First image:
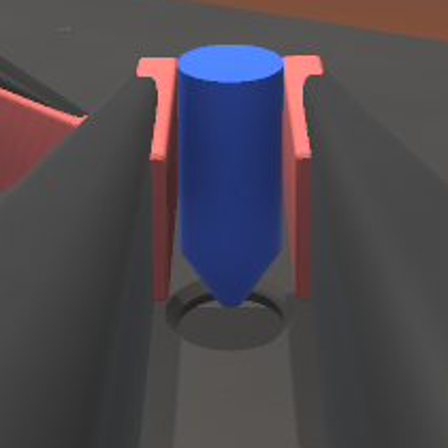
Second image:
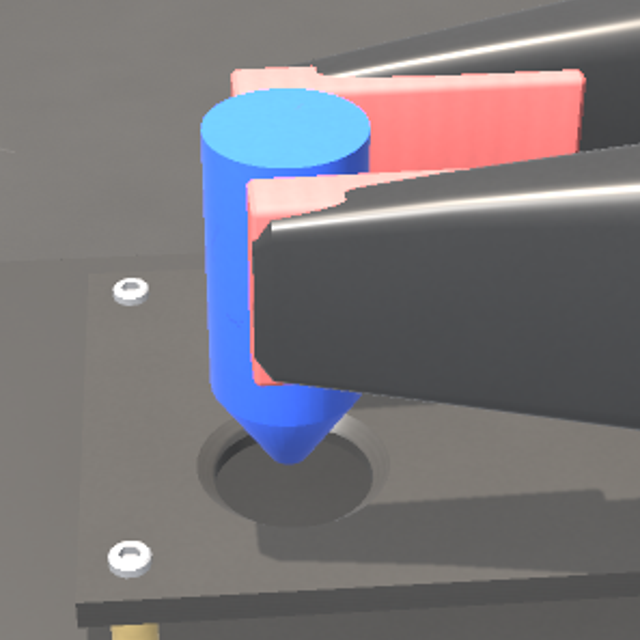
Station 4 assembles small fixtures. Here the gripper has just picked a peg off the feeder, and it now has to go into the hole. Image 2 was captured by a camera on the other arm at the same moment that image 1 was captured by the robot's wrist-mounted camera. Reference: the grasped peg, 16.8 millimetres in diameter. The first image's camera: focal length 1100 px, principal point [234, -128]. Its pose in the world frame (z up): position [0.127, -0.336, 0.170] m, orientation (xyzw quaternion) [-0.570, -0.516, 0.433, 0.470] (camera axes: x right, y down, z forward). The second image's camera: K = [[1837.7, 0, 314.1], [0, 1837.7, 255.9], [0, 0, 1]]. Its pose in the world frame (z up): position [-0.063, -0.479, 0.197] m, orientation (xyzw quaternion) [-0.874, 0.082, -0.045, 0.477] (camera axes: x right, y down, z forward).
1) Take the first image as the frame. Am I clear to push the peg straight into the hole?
Yes. It's lined up and straight, so push it straight in.
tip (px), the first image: [230, 300]
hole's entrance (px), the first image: [230, 310]
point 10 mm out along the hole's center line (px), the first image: [230, 254]
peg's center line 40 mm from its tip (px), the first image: [230, 67]
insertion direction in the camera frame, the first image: [0.01, 0.98, 0.18]
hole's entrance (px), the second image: [293, 463]
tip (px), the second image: [289, 452]
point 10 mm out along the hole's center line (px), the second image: [292, 390]
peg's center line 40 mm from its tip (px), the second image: [285, 134]
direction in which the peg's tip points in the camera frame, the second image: [0.00, 0.84, 0.54]
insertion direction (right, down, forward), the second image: [0.00, 0.84, 0.54]
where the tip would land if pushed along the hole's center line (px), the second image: [289, 463]
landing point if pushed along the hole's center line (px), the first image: [230, 308]
